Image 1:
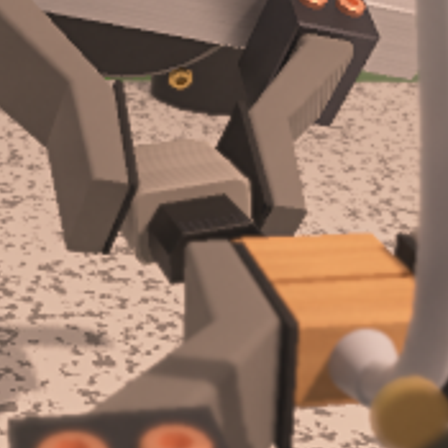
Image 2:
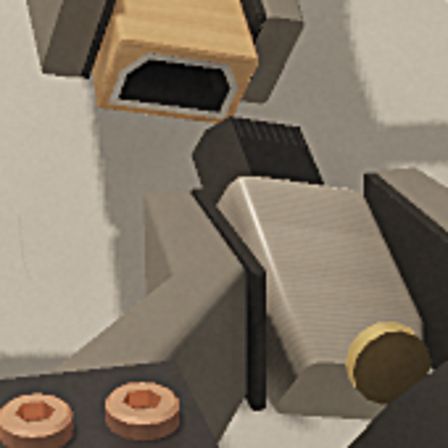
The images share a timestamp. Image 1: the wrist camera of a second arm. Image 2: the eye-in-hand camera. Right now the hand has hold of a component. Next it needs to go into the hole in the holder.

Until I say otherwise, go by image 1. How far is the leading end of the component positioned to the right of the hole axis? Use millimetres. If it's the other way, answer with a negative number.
-8.8

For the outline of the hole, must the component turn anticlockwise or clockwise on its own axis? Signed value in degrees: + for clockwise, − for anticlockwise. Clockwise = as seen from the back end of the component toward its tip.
-5

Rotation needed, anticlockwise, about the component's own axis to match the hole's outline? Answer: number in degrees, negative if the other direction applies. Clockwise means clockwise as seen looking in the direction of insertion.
5

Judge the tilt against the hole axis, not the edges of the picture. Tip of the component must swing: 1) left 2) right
1

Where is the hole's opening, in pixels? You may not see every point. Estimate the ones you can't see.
(299, 279)

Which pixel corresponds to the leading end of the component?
(219, 252)

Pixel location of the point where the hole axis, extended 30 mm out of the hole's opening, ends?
(244, 205)

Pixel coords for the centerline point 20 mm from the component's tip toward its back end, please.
(181, 206)

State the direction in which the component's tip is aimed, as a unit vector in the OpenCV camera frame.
[0.21, 0.29, -0.93]

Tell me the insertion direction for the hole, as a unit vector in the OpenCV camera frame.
[0.13, 0.29, -0.95]

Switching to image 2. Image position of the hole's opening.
(177, 85)

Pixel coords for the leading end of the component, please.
(252, 140)

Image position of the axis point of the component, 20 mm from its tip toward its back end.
(297, 258)

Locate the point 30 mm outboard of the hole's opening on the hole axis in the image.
(215, 254)

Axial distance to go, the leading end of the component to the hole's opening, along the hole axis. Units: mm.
9.7 mm

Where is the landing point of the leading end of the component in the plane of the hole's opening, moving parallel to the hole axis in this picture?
(238, 91)

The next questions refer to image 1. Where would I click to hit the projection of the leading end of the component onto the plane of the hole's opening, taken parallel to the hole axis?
(236, 279)
